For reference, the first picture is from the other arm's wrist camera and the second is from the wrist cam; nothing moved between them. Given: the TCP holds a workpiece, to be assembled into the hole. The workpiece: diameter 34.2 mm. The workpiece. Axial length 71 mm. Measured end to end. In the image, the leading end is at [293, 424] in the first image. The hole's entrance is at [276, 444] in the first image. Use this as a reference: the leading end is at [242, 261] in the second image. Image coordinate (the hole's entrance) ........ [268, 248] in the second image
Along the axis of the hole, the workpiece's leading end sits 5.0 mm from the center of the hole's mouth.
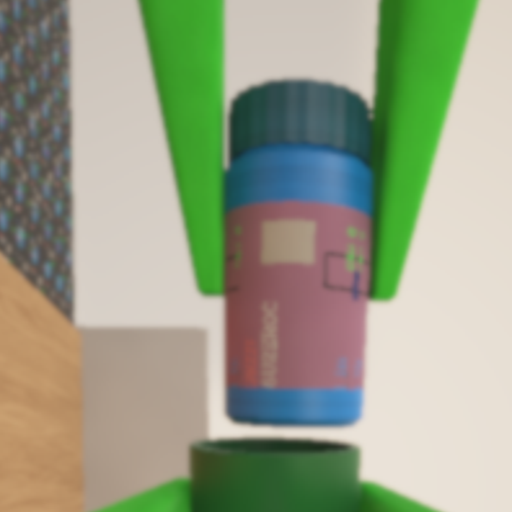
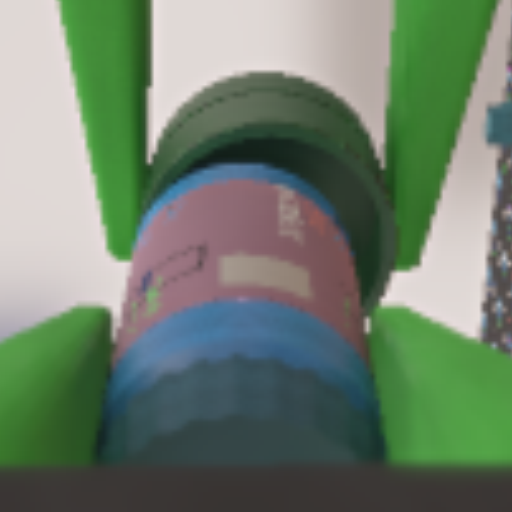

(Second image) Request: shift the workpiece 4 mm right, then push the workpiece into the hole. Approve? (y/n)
Yes. It's already straight, so go ahead.
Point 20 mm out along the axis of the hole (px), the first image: [277, 362]
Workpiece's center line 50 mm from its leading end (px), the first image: [297, 210]
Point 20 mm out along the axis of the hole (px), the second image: [270, 303]
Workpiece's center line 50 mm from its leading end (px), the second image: [241, 436]
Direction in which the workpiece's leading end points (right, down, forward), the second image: [-0.04, -0.44, 0.90]
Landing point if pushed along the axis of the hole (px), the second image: [242, 249]
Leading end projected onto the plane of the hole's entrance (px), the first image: [292, 444]
